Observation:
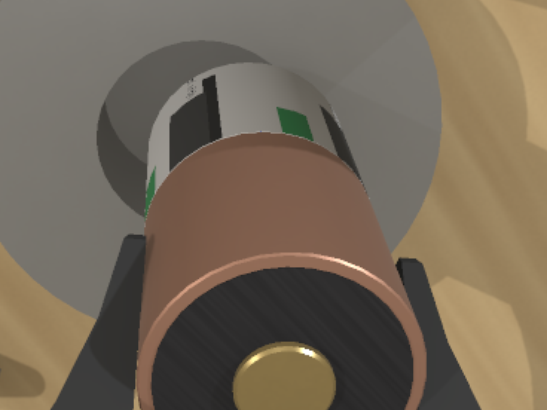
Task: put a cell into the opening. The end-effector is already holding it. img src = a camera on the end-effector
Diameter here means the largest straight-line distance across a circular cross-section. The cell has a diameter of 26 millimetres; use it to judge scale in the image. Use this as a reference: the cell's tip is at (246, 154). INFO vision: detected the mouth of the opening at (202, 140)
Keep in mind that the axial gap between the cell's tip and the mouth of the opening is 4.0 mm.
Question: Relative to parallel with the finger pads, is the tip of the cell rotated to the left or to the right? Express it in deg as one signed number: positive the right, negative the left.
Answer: 0
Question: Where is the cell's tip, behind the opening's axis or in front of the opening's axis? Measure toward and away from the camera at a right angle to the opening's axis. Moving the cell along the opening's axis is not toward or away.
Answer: behind
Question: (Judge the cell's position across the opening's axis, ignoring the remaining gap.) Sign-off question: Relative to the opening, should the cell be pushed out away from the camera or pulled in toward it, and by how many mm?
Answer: In toward the camera, 1.0 mm
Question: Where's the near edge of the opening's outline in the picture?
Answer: (189, 41)
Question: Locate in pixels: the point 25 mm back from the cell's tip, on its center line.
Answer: (261, 245)
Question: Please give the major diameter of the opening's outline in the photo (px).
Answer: 209
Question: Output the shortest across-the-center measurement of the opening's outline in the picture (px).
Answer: 191
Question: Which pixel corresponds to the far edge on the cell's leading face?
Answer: (255, 239)
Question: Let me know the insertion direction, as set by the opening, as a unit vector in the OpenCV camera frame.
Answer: [-0.08, -0.40, 0.91]
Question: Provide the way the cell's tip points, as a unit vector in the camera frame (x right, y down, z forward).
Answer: [-0.08, -0.40, 0.91]
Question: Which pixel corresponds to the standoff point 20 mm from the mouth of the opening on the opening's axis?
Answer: (206, 206)
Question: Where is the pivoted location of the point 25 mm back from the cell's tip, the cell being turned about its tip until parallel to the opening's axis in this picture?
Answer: (261, 245)
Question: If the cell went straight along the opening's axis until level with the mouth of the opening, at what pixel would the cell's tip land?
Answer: (244, 142)
